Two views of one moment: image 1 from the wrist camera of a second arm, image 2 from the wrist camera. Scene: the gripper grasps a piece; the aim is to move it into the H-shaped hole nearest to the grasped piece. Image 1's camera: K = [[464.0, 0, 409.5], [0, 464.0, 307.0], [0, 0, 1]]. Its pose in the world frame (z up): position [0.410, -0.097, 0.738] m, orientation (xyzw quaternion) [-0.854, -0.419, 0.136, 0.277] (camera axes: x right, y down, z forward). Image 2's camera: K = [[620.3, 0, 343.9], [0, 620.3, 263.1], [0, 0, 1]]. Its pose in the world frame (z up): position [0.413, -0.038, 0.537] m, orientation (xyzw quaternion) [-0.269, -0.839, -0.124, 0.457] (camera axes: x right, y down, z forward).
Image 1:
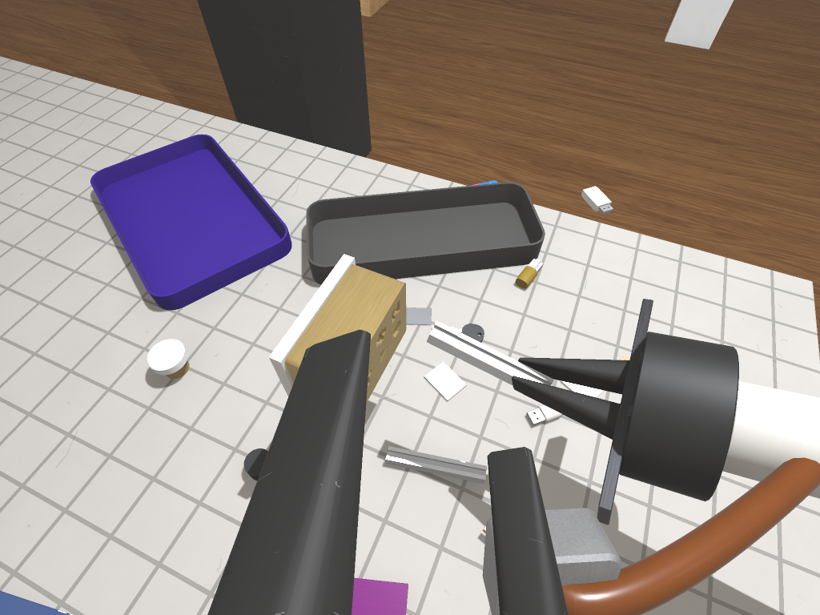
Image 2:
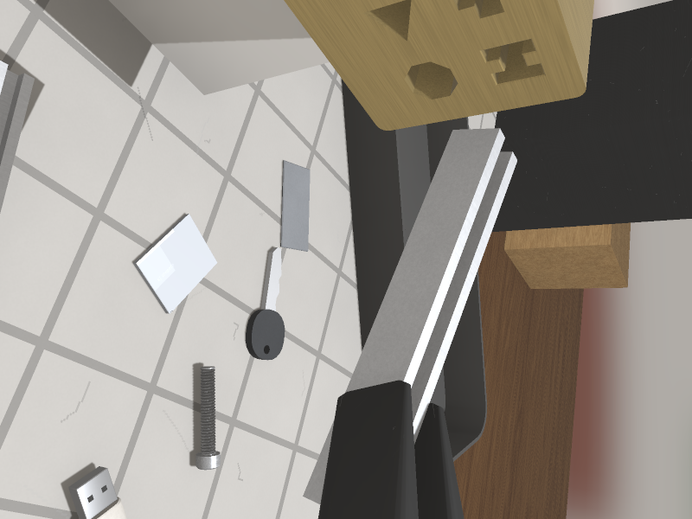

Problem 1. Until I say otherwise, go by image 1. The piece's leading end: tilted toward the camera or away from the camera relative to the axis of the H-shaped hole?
toward
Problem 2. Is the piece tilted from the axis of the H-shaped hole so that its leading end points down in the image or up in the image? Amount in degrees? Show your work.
Leading end at (431, 331)
50 mm back along its center line: (502, 367)
If it were straight, that would be at (506, 359)
The difference has a component of 8.4 px down in the image
At about 1.61 px/mm, that's 8.4 / 1.61 = 5.2 mm
Its back end leans asin(5.2 / 50) = 6° that way, so its leading end points up in the image
Answer: 6 degrees up
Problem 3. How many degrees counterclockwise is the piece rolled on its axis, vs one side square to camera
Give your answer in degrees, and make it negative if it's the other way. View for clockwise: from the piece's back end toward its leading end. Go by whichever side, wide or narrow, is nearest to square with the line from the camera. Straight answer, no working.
-29
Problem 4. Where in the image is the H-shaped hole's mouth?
(396, 311)
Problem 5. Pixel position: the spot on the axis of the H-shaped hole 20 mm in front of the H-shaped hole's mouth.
(424, 321)
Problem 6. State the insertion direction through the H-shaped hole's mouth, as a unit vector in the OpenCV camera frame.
[-0.91, -0.34, 0.24]
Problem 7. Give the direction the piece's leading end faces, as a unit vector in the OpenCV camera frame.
[-0.89, -0.44, 0.10]
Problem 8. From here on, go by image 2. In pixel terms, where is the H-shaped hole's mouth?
(513, 63)
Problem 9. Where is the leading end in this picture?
(485, 145)
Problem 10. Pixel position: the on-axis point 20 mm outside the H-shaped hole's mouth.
(502, 130)
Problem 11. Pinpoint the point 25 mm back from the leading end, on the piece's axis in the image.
(447, 243)
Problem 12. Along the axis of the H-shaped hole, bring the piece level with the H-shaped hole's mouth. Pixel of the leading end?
(501, 53)
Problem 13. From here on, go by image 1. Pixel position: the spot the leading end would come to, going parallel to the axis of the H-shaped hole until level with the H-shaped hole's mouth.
(393, 317)
